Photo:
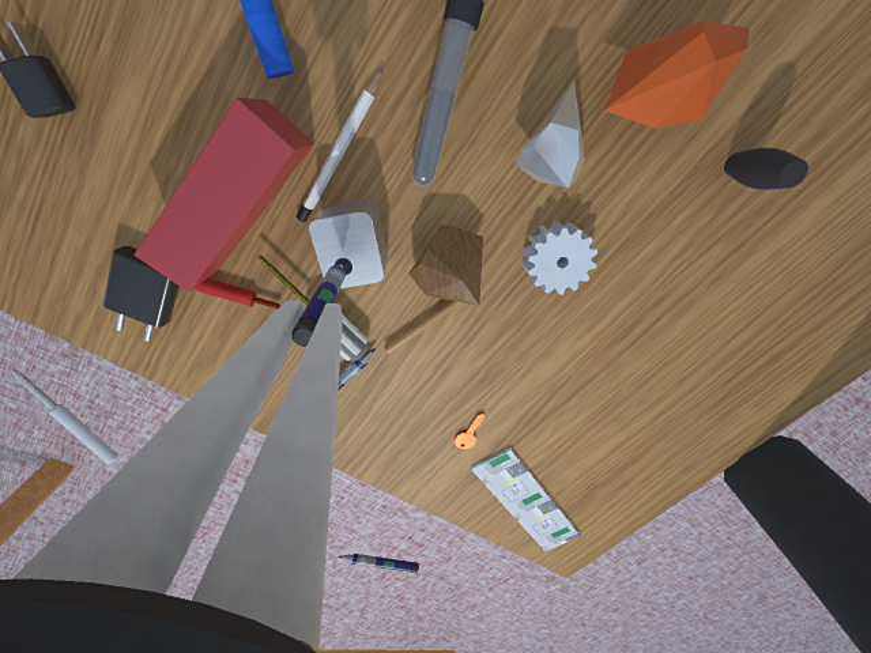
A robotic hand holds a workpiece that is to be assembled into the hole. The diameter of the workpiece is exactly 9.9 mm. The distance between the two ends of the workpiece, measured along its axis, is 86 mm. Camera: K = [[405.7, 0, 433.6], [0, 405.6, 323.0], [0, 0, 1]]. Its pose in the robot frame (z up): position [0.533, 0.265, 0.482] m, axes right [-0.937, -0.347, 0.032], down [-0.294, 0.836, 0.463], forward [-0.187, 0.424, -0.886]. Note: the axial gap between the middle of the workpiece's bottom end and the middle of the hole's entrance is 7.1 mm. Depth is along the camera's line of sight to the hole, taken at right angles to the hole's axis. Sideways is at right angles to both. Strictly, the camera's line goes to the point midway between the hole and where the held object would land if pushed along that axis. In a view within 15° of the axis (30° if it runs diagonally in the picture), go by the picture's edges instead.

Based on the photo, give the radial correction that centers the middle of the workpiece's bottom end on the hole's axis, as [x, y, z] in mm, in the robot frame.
[-1.0, 3.6, 0.0]
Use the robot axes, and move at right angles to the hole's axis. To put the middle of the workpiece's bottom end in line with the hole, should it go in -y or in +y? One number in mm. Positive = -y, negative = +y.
-3.6
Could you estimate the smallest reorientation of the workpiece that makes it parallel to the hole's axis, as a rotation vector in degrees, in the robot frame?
[0, 0, 0]
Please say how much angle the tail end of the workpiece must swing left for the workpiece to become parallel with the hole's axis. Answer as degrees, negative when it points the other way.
0
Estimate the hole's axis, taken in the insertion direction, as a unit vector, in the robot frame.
[0.00, 0.00, -1.00]
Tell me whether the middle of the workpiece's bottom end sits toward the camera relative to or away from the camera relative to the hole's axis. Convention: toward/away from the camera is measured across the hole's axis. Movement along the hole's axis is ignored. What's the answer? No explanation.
Toward
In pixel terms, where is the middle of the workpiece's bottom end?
(341, 264)
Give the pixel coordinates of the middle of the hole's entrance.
(343, 266)
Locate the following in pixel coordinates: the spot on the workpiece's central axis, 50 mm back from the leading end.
(322, 300)
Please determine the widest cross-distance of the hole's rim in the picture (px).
19 px
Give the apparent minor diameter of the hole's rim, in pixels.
17 px
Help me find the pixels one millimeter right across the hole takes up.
1.7
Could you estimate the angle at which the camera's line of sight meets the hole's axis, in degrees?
22°
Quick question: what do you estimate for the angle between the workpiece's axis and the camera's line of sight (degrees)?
22°
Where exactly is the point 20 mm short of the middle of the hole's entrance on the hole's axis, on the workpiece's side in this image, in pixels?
(337, 278)
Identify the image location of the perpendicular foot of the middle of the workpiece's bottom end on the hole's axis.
(341, 270)
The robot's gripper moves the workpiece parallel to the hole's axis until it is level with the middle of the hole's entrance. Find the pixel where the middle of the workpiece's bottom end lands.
(343, 260)
